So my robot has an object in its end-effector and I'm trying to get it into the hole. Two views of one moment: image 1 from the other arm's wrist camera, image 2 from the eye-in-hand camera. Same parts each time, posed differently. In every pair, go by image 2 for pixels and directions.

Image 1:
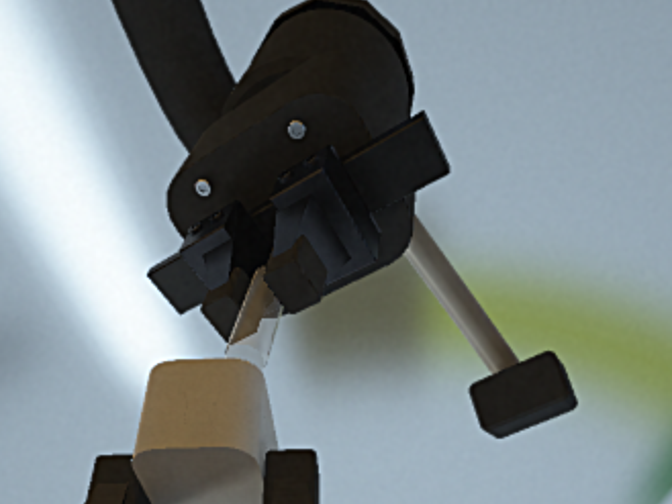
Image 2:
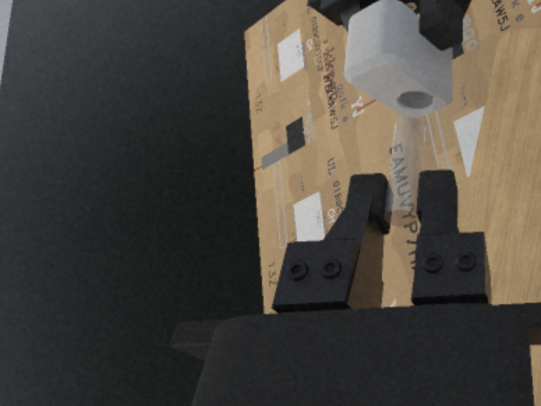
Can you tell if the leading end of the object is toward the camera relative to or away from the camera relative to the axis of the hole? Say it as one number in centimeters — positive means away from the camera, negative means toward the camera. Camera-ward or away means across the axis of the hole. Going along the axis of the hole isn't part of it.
-0.7

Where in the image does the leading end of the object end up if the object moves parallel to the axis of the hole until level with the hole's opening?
(411, 90)

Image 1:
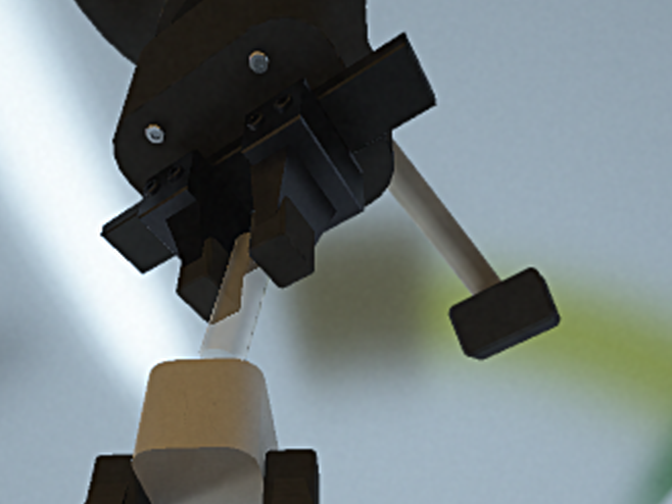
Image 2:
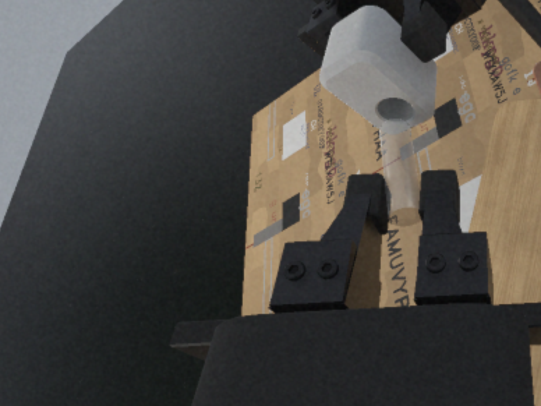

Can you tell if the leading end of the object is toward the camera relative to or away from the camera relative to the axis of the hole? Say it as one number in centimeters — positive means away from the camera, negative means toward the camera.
0.0

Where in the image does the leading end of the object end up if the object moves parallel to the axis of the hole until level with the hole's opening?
(396, 112)

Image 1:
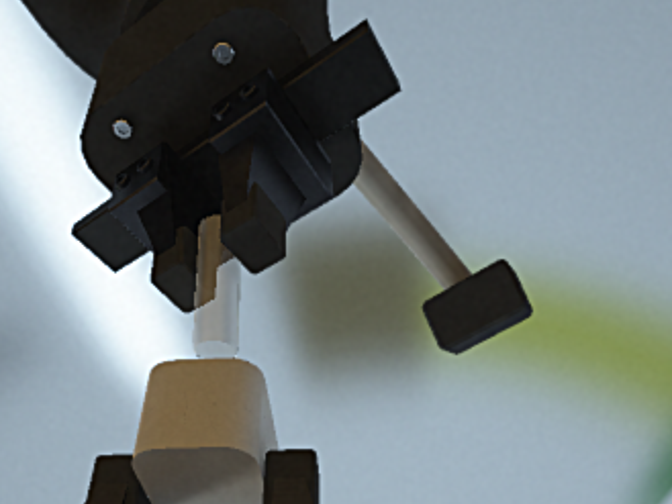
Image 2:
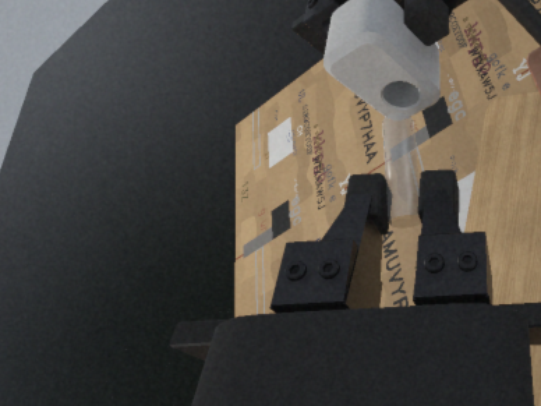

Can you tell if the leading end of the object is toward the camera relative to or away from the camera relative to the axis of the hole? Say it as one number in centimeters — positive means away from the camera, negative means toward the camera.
0.1

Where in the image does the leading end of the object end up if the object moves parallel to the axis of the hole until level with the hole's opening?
(398, 99)

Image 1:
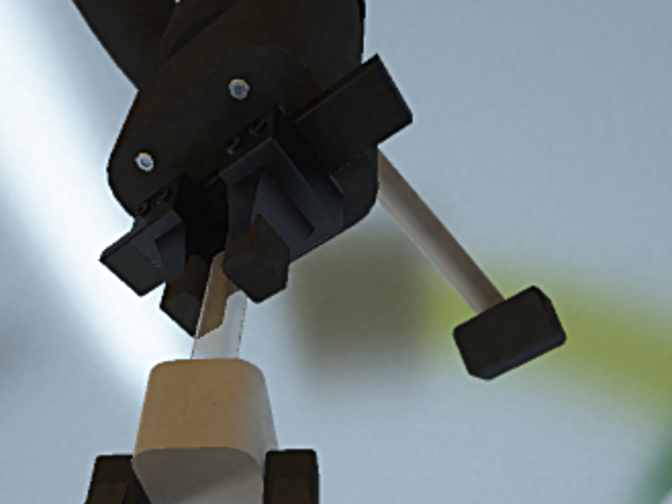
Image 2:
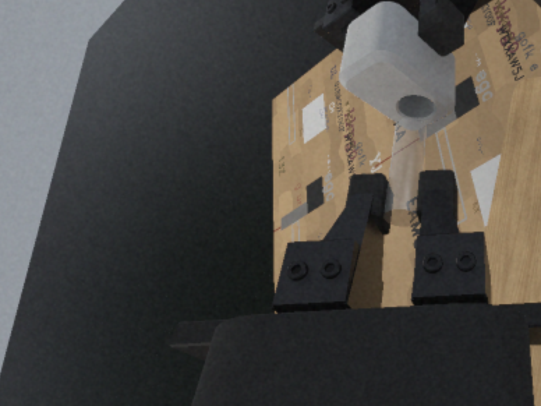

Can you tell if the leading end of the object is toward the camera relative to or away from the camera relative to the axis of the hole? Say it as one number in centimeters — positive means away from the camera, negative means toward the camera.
0.1

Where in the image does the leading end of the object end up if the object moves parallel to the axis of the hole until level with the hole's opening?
(412, 110)

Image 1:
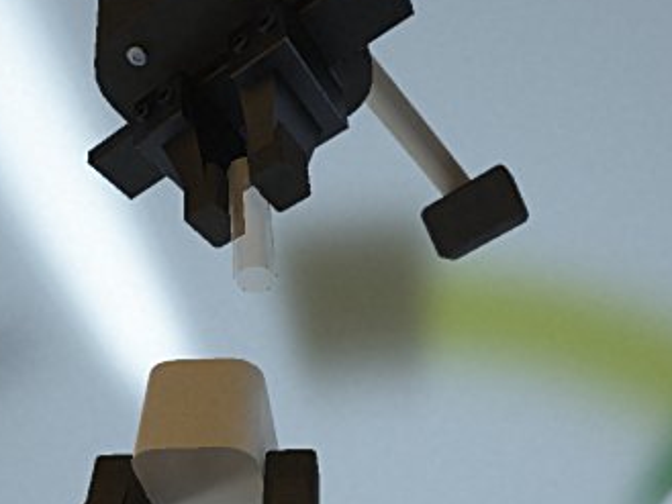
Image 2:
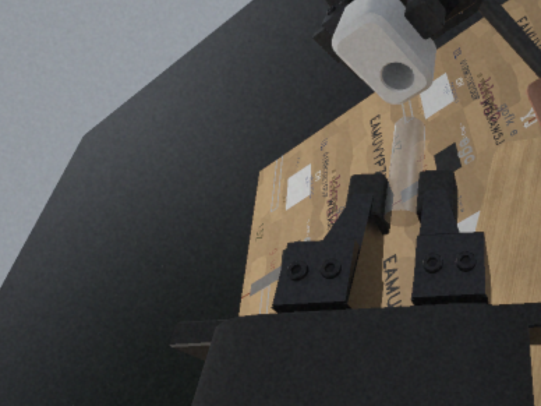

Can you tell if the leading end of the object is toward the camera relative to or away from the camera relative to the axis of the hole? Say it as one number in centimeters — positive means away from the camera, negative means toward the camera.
-0.3

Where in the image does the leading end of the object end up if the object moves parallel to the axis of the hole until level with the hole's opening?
(418, 75)
